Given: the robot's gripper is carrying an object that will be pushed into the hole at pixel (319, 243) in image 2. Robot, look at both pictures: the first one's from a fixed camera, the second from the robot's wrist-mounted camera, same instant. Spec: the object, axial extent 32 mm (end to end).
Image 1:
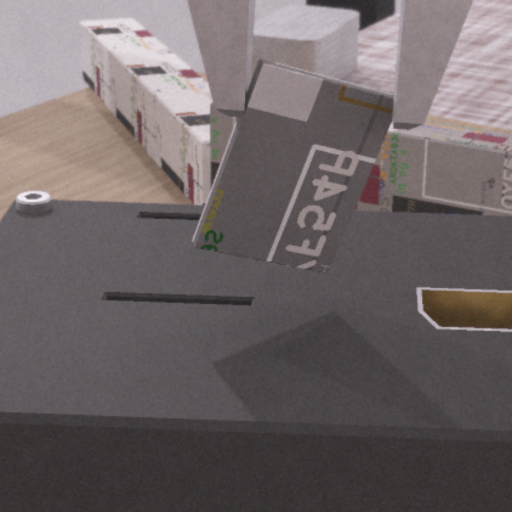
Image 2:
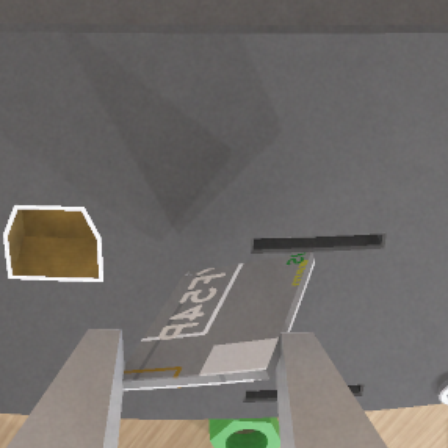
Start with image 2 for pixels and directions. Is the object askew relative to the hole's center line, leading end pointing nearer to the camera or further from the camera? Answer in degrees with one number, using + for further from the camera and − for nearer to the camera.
6
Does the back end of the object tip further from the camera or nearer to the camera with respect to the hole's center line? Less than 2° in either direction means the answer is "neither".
nearer
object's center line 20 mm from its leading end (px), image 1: x=304, y=149
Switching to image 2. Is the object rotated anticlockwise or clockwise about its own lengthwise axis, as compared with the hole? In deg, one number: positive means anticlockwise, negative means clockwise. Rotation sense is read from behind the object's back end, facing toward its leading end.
21
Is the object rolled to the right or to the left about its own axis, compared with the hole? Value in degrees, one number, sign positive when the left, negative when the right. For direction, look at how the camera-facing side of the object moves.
21
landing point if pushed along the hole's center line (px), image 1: x=260, y=303
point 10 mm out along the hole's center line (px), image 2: x=328, y=273
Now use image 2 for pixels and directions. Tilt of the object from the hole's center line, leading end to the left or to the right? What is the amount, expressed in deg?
19° right
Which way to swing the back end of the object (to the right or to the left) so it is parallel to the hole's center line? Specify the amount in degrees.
19° right
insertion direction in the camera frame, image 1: [-0.03, 0.90, 0.44]
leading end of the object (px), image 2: x=248, y=267
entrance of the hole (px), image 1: x=178, y=298
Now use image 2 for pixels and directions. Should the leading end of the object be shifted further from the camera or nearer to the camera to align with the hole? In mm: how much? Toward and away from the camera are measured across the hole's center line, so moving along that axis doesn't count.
3.9 mm further
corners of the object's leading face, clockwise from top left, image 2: x=185, y=271, x=311, y=250, x=315, y=261, x=189, y=281
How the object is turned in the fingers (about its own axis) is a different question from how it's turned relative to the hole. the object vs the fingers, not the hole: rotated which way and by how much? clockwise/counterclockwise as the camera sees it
counterclockwise, 22°
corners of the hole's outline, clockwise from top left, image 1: x=106, y=293, x=251, y=298, x=250, y=304, x=104, y=298
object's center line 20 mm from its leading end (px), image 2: x=214, y=333
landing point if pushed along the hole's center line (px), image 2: x=244, y=242
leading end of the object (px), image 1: x=261, y=258
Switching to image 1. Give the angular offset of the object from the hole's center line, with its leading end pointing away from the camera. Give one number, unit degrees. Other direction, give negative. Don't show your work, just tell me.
3
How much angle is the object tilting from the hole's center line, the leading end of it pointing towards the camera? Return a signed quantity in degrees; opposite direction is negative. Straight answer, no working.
-3
